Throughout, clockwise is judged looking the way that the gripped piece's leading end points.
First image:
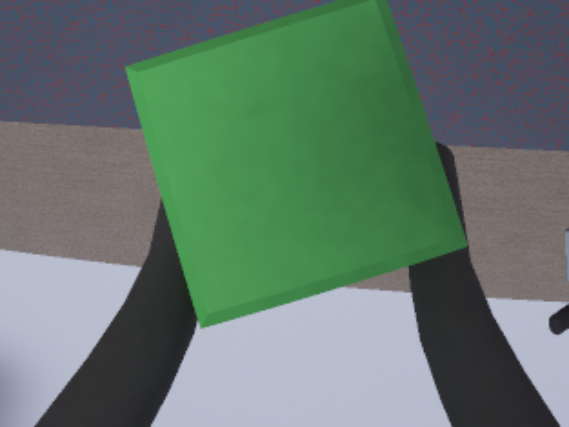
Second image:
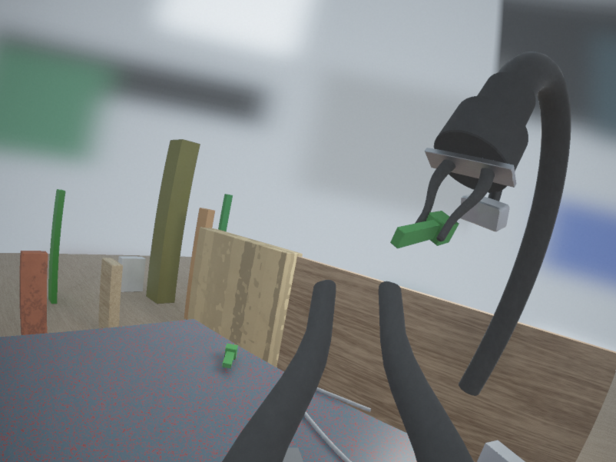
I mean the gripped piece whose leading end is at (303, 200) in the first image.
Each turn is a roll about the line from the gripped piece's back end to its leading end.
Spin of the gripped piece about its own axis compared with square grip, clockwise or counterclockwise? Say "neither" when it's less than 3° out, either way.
Counterclockwise
